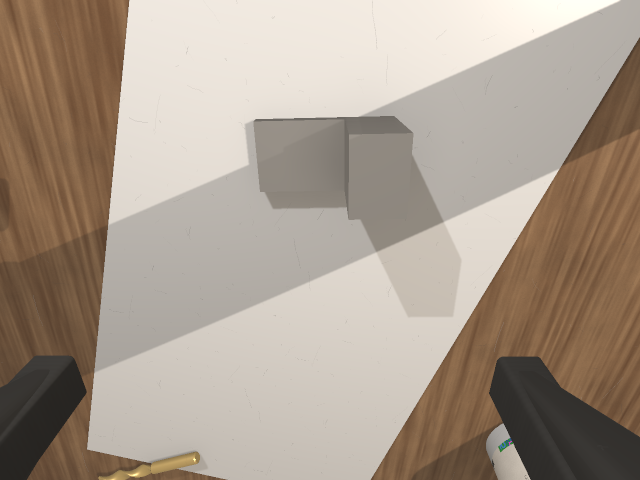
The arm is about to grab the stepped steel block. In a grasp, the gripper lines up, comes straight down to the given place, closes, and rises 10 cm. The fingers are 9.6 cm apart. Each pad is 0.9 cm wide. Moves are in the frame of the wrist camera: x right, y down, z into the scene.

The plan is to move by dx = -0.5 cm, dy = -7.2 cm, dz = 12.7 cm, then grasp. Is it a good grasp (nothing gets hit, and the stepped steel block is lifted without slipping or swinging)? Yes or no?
No

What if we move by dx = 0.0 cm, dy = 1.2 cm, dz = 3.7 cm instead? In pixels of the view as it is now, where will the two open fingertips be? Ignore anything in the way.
(151, 371) and (441, 372)

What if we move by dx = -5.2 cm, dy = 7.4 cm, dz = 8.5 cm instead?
(84, 470) and (294, 472)
